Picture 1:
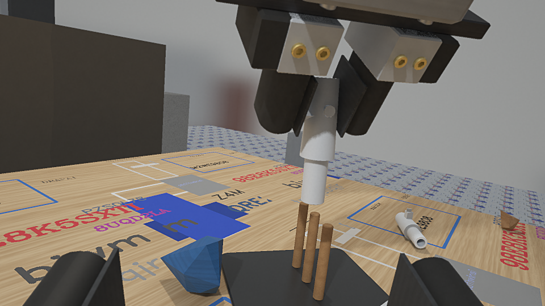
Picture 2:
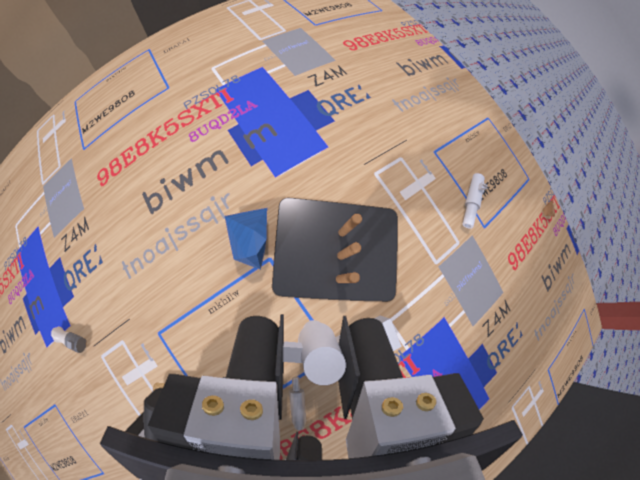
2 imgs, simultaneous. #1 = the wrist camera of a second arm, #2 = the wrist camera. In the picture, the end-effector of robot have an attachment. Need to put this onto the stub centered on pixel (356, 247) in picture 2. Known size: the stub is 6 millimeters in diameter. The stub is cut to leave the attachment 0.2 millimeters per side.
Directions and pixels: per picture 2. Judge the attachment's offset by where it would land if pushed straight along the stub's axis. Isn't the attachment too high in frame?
No

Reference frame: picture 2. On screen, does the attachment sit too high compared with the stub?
No

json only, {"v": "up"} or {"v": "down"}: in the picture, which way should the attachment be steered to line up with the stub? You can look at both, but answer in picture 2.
{"v": "up"}

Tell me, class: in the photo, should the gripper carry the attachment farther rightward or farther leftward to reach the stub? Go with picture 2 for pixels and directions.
It should carry it farther rightward.

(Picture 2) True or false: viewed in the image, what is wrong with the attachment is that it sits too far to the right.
False

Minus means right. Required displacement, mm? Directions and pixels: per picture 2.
-27.2 mm

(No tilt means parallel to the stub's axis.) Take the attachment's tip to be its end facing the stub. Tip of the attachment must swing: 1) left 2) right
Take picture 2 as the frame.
1

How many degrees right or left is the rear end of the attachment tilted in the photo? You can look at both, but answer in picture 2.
2° left.
